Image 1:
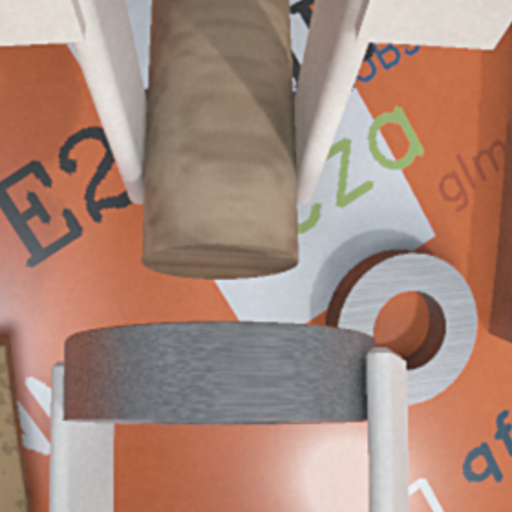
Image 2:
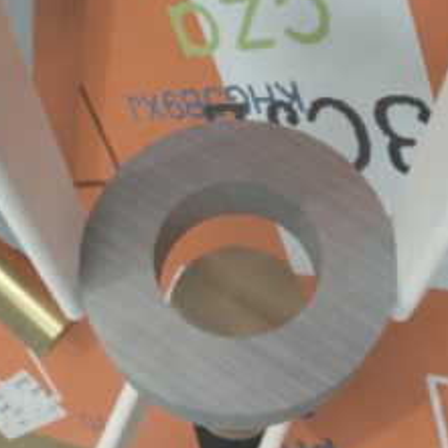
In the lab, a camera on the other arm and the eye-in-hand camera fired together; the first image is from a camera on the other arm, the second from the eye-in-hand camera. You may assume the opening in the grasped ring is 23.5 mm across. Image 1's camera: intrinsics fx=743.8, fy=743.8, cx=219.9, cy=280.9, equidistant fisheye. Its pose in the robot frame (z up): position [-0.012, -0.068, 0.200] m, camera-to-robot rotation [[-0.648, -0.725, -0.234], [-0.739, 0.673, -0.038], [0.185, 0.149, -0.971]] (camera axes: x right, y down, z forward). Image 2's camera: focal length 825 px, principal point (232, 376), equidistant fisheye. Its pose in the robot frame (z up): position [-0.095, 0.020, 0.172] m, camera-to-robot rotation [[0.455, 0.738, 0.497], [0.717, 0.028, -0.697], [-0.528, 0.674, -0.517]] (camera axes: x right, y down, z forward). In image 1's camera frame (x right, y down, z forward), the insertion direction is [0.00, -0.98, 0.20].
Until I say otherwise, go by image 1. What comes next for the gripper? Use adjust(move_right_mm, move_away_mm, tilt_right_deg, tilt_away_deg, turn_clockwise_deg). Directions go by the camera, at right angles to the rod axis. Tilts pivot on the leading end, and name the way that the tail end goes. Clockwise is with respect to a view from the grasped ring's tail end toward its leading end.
adjust(0.0, 0.0, 0, 0, 0)
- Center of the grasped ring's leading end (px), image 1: (220, 344)
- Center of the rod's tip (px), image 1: (220, 263)
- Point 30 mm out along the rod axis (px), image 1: (220, 470)
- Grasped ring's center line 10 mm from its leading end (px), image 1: (220, 413)
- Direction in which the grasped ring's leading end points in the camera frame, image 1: [0.00, -0.98, 0.20]
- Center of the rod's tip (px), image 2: (237, 309)
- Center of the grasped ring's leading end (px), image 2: (237, 284)
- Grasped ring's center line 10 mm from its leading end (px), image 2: (238, 260)
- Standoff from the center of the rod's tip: 11.9 mm
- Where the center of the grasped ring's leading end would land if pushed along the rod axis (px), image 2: (237, 309)
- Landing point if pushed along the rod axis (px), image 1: (220, 263)
